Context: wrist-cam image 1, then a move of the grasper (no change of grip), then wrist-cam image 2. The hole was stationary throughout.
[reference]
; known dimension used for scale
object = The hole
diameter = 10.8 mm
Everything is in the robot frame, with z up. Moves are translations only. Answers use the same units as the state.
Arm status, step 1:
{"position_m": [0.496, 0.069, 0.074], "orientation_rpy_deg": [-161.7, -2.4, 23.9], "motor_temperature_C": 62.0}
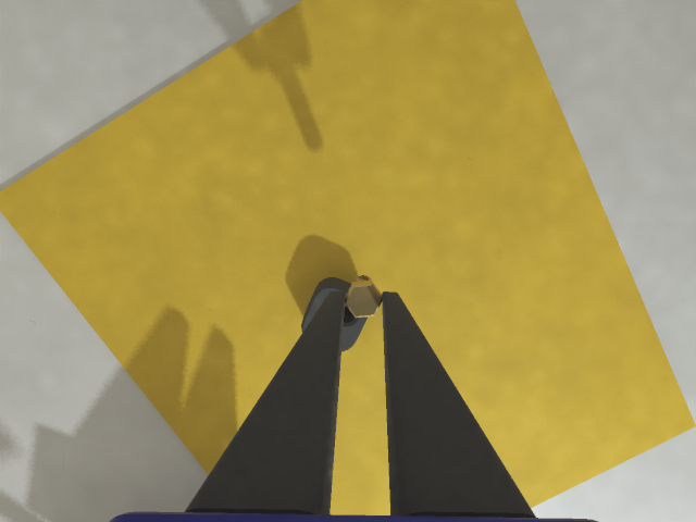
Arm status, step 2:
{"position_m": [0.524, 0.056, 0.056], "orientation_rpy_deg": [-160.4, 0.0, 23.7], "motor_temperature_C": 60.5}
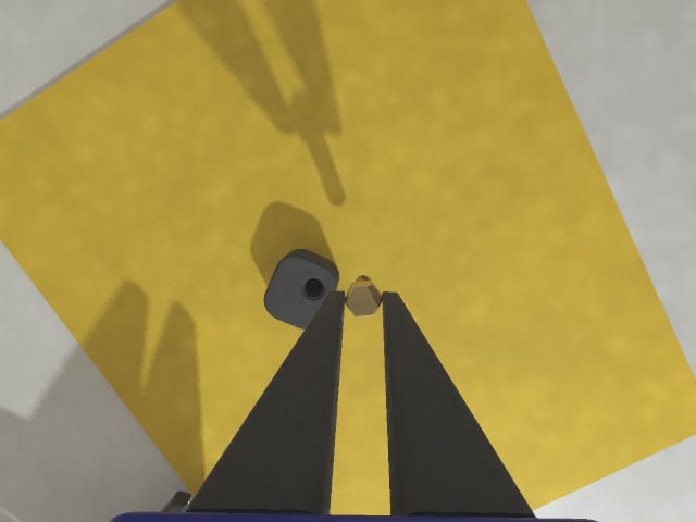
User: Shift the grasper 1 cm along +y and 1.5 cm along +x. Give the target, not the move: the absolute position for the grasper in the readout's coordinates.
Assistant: [0.539, 0.066, 0.056]
